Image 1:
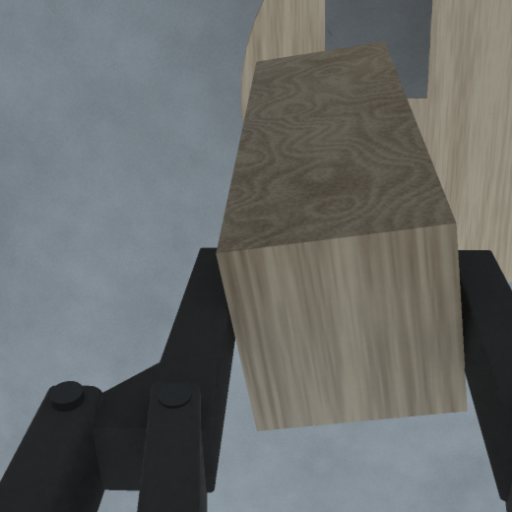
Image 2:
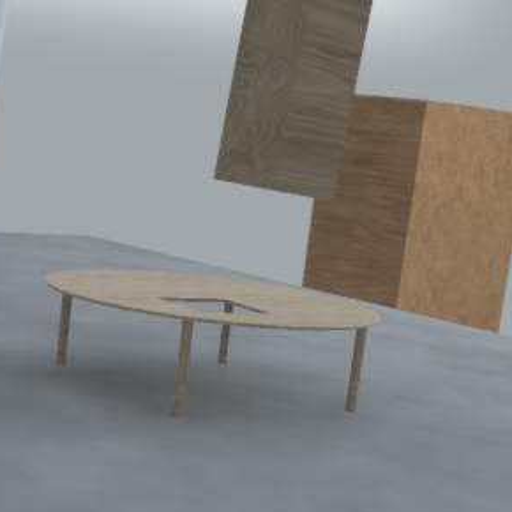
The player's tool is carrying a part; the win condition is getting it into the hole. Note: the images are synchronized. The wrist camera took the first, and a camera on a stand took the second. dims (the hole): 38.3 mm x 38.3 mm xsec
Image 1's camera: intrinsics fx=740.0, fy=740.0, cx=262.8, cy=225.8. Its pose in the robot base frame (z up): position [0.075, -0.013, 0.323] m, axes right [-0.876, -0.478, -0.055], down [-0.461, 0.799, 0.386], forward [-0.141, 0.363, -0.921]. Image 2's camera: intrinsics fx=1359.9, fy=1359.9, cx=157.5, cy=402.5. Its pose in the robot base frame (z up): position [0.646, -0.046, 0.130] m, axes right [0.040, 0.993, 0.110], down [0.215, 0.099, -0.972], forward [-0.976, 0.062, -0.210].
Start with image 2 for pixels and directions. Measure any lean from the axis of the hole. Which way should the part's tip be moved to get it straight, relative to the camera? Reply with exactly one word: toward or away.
away
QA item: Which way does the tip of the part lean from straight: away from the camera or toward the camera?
The tip leans 3.2° toward the camera.
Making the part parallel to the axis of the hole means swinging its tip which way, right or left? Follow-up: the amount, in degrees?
right, 3.9°
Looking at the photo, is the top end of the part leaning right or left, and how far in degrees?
Right, 3.9°
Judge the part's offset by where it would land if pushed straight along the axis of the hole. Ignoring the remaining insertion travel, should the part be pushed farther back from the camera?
Yes.
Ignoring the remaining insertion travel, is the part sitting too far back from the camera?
No.
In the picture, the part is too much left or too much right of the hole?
Too much right
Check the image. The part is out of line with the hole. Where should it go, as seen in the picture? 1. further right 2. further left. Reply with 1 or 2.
2
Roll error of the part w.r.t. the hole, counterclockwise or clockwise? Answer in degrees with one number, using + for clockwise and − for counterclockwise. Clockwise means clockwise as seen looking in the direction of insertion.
-7.8
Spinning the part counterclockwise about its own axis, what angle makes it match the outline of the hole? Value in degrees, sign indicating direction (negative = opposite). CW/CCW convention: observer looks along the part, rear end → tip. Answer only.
-7.8
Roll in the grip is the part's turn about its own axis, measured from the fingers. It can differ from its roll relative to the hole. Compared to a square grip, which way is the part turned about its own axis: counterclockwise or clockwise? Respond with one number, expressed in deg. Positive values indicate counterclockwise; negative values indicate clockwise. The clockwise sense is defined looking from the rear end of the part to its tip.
8.6
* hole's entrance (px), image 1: (377, 47)
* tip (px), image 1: (328, 112)
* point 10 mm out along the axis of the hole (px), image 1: (379, 51)
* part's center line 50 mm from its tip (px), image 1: (334, 179)
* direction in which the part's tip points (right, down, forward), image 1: [0.05, -0.47, 0.88]
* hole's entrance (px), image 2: (214, 305)
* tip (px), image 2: (272, 190)
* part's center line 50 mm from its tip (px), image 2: (295, 75)
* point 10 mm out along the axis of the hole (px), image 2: (216, 283)
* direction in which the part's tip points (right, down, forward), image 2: [-0.18, 0.97, 0.16]
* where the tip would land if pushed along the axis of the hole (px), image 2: (257, 313)
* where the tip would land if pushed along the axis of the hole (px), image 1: (324, 76)
